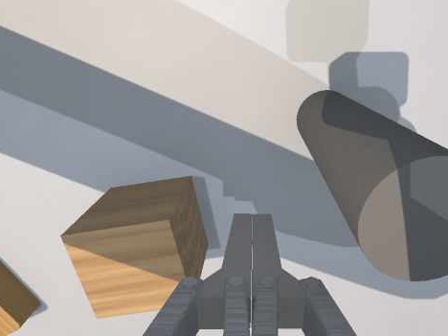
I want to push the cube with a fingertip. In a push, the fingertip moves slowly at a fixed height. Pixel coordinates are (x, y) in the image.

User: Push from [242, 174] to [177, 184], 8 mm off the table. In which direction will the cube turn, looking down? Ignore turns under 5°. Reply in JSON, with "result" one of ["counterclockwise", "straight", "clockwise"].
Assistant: {"result": "counterclockwise"}
